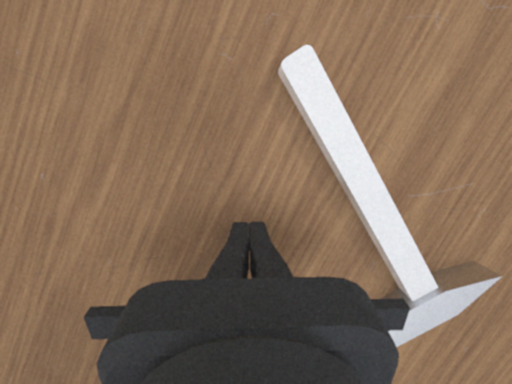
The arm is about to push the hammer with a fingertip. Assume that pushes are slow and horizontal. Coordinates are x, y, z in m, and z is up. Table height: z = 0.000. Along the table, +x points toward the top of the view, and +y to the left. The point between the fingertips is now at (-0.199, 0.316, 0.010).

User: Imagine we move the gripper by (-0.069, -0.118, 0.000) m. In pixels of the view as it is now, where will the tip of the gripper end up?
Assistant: (418, 327)

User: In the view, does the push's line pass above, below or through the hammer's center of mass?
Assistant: Below it

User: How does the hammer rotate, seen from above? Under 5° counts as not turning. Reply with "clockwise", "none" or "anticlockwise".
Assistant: anticlockwise

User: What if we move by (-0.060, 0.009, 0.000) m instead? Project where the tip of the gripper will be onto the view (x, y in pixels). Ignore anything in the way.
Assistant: (236, 321)

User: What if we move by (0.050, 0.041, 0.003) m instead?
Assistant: (176, 158)
